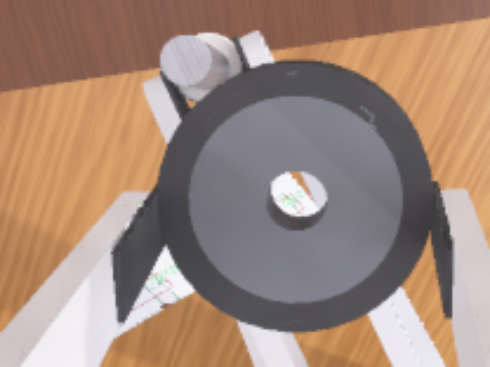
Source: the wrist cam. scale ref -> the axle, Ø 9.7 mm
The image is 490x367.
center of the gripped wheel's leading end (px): [300, 188]
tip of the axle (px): [185, 60]
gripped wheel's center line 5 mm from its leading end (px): [298, 195]
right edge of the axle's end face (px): [211, 60]
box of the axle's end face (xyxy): [160, 34, 211, 85]
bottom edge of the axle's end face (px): [185, 85]
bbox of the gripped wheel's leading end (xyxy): [169, 59, 430, 311]
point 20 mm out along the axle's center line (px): [164, 51]
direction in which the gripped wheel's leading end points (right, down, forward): [-0.04, -0.14, 0.99]
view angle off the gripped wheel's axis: 14.4°
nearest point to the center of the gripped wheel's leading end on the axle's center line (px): [178, 57]
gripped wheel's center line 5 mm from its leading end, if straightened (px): [299, 190]
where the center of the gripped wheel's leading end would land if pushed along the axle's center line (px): [302, 185]
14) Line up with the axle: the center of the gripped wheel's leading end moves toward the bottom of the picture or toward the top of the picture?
up
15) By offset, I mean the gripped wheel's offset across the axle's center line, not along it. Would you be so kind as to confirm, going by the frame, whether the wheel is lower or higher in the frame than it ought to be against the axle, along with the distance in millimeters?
Lower, 24.1 mm
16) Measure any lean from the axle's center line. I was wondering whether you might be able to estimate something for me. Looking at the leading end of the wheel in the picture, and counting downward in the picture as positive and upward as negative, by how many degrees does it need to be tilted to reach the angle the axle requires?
+9.4°
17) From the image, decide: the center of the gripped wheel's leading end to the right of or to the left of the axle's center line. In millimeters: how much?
22.3 mm right
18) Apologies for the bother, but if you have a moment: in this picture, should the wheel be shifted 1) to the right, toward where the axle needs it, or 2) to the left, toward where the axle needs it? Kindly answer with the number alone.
2
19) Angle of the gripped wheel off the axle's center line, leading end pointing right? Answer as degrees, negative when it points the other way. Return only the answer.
1.7
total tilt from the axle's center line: 9.5°
